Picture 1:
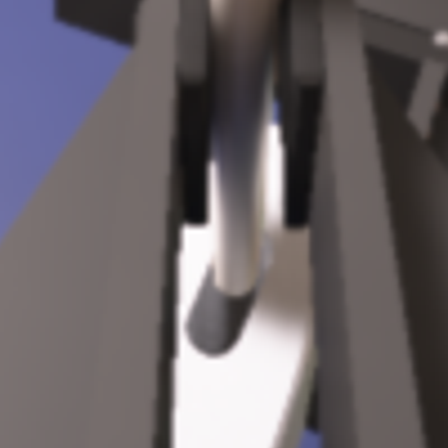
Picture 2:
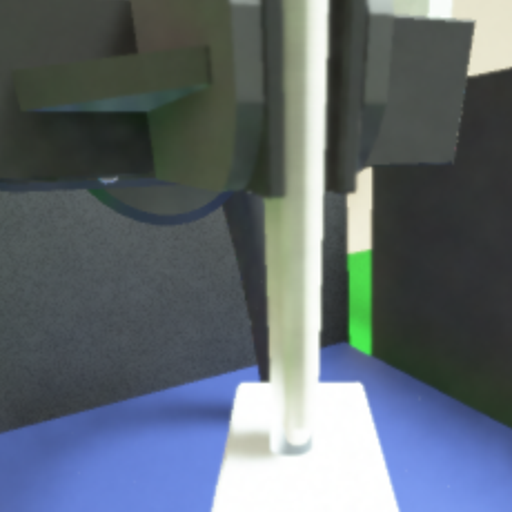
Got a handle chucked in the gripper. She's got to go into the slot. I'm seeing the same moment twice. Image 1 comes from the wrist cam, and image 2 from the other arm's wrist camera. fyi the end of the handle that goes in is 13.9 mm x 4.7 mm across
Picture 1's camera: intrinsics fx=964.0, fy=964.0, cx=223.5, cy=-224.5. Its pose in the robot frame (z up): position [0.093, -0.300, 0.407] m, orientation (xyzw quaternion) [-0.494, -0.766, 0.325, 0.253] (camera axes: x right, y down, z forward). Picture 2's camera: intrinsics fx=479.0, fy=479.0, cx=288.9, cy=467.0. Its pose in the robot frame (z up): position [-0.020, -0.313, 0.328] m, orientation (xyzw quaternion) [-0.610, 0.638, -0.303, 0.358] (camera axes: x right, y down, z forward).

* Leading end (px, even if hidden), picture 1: [241, 249]
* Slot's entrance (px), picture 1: [229, 286]
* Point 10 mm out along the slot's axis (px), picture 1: [230, 246]
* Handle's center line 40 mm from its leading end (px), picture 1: [246, 44]
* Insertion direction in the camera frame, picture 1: [0.00, 0.78, 0.63]
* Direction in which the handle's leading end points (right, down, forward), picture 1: [0.00, 0.78, 0.63]
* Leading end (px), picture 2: [292, 430]
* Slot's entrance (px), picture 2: [292, 430]
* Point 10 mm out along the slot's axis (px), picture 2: [292, 373]
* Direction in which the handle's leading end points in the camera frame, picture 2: [0.01, 0.82, 0.57]
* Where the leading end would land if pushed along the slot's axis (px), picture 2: [292, 441]
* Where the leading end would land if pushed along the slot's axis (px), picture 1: [241, 257]
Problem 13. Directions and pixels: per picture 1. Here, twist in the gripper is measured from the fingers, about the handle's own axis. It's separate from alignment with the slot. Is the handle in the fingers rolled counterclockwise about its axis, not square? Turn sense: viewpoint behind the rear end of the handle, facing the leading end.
No
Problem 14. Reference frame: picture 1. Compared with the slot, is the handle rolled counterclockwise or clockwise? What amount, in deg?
Counterclockwise, 12.8°
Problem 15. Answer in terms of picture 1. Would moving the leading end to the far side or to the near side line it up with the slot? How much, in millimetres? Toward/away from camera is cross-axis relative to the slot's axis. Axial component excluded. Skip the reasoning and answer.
Near side, 3.3 mm
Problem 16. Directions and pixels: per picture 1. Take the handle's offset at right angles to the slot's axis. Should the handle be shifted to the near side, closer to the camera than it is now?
Yes
